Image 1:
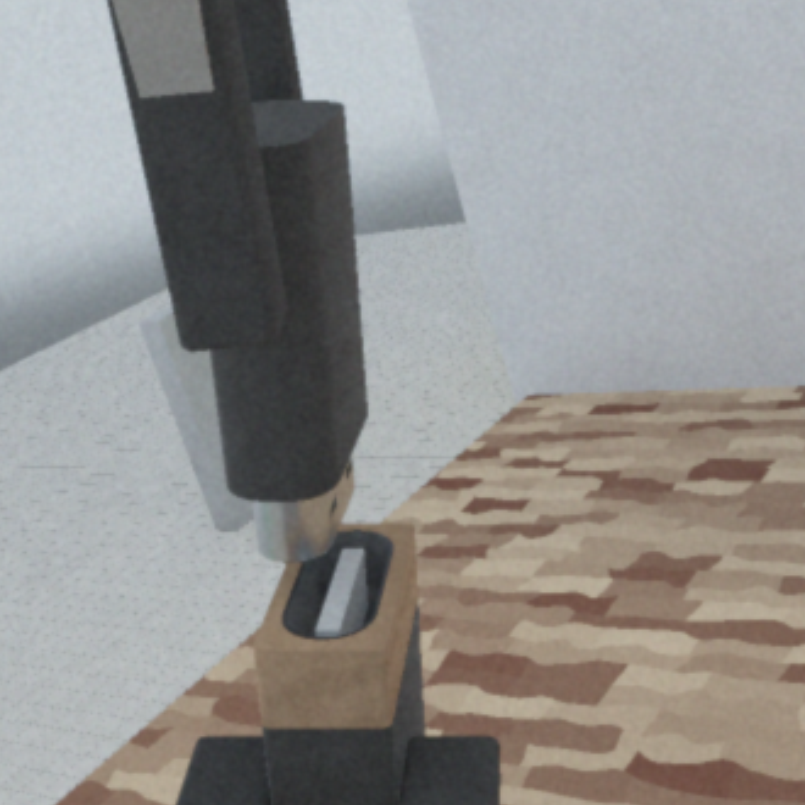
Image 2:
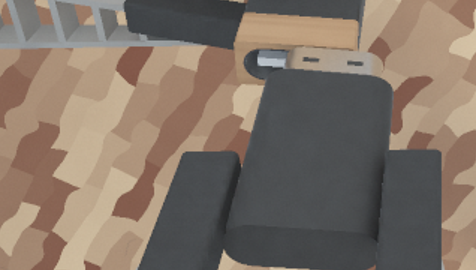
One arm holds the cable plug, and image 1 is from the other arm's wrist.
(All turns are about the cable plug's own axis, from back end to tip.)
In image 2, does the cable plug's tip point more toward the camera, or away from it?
Away
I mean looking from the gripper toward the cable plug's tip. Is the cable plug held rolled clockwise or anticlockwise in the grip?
Clockwise
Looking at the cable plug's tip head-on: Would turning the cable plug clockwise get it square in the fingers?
Yes
